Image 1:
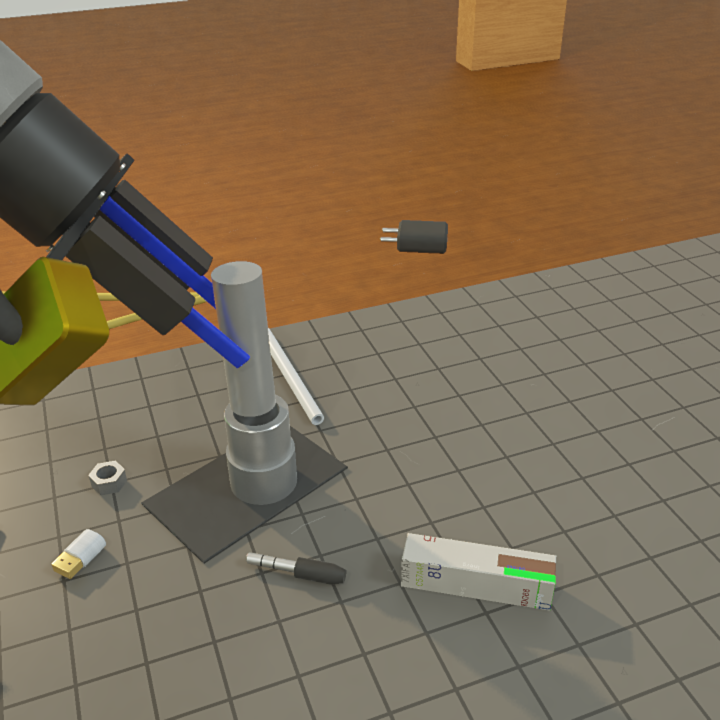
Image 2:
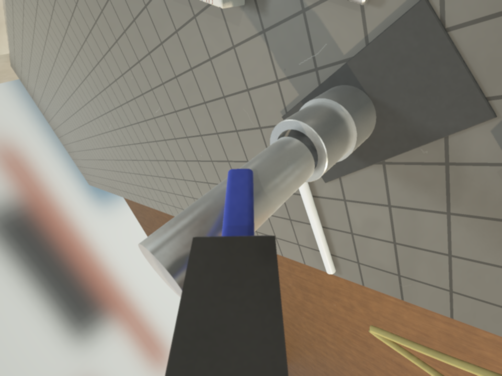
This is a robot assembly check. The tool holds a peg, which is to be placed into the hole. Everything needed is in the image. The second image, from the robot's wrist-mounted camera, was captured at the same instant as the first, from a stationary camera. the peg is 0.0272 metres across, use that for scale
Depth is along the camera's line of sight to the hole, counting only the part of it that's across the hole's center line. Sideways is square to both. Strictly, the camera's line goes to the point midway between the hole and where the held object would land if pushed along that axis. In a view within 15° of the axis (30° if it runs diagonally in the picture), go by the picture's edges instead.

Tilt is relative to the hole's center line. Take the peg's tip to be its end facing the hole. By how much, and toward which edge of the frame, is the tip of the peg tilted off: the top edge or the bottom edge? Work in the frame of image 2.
3° toward the top edge
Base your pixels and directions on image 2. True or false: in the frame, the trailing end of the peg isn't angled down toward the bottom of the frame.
False
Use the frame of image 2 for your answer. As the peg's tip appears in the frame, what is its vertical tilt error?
Tip tilted up
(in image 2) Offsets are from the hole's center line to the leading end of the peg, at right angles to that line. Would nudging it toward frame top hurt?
No
